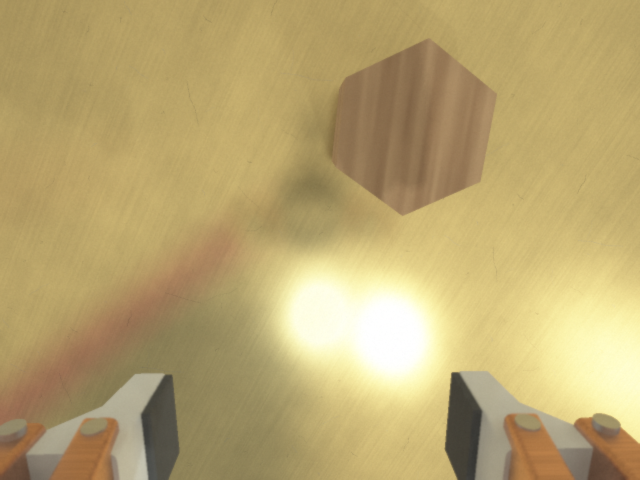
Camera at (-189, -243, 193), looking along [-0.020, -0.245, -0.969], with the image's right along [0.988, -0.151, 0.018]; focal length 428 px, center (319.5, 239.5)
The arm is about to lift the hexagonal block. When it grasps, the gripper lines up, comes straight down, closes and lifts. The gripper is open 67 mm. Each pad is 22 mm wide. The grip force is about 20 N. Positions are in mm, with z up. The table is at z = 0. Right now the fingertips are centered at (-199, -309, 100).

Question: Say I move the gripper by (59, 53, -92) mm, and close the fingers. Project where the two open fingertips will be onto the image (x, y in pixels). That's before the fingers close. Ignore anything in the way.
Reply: (350, 146) and (508, 146)

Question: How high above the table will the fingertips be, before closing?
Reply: 8 mm

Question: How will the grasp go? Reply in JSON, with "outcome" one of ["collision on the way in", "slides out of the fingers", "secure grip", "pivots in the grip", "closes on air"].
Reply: {"outcome": "collision on the way in"}

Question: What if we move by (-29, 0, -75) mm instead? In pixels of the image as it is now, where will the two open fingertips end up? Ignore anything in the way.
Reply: (163, 308) and (323, 307)

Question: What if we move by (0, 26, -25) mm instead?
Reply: (182, 280) and (413, 279)

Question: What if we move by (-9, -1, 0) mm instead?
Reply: (140, 421) and (410, 418)
